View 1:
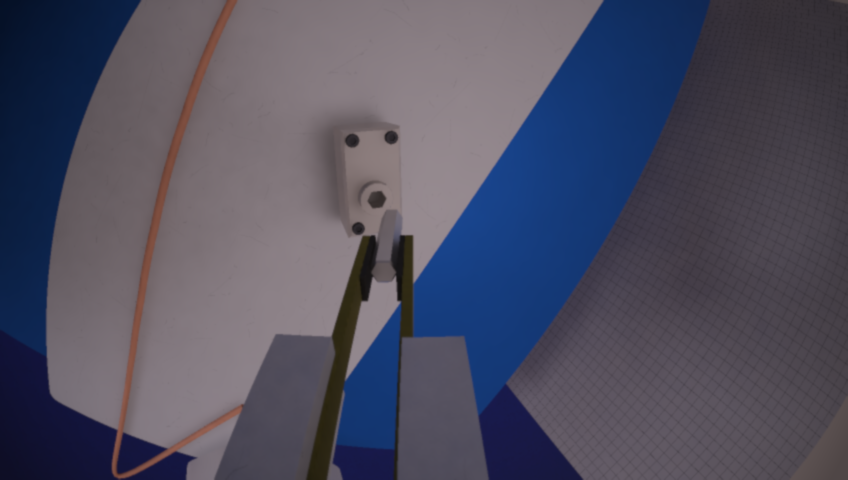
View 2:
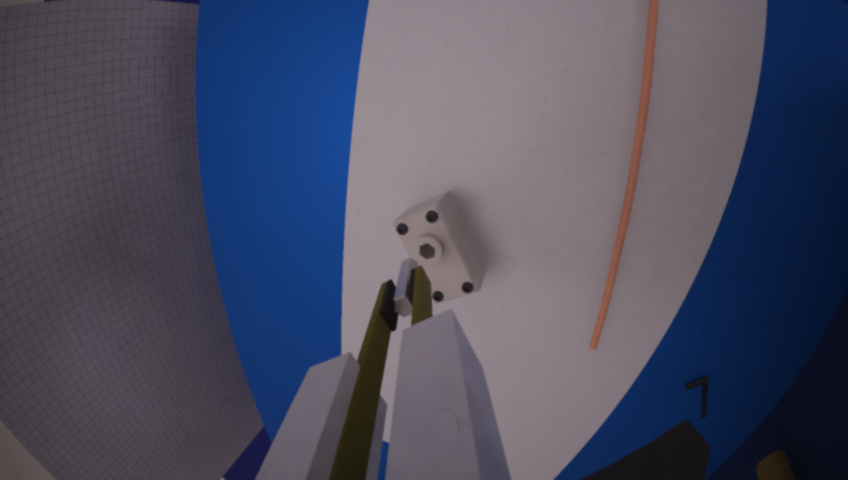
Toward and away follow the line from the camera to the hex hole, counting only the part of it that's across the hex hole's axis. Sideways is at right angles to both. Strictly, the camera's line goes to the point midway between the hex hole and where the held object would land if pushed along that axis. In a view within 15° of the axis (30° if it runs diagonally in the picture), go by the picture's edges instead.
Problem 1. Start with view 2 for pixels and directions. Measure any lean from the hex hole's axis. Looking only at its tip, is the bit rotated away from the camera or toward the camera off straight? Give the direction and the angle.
Away from the camera, 18°
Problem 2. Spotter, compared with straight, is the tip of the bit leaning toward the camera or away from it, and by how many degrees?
Away from the camera, 18°
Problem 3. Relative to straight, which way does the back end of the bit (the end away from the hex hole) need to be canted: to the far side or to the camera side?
Far side
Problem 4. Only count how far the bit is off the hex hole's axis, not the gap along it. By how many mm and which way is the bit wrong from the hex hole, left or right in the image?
3 mm left
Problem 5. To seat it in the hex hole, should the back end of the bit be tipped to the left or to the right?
left
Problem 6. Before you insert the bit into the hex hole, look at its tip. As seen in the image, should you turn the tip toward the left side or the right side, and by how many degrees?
The right side, 9 degrees
